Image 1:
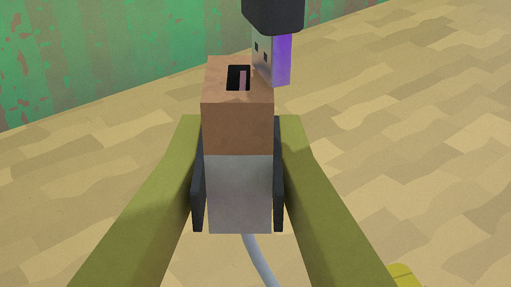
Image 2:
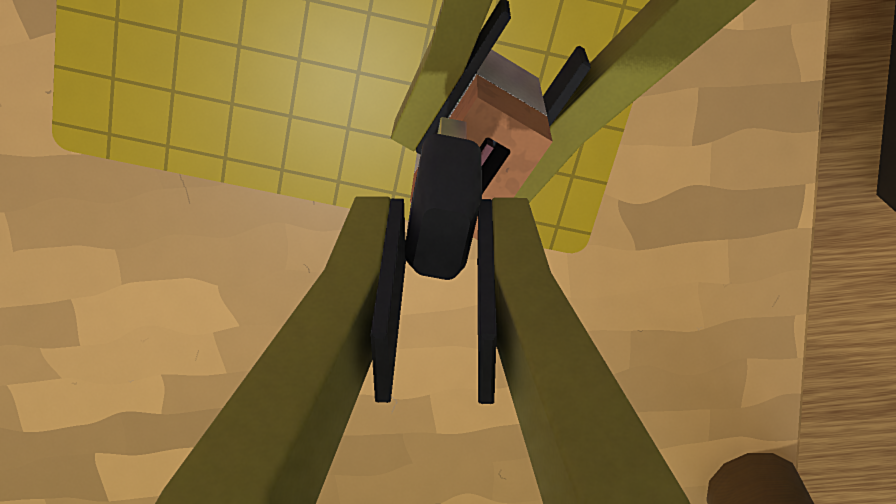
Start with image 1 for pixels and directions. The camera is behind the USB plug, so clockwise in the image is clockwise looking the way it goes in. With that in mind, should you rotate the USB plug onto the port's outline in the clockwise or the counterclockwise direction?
Rotate it in the clockwise direction.
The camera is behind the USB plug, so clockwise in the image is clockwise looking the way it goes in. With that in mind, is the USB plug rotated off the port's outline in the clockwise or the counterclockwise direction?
It's rotated off in the counterclockwise direction.
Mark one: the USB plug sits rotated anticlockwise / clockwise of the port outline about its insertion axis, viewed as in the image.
anticlockwise
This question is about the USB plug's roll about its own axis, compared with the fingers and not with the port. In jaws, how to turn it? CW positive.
-11°
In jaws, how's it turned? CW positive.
+11°
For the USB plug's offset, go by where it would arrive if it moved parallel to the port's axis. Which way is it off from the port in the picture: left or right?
Right
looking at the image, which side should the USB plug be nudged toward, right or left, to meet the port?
left
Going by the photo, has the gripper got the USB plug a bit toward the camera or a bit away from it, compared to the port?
A bit toward the camera, 1 mm.
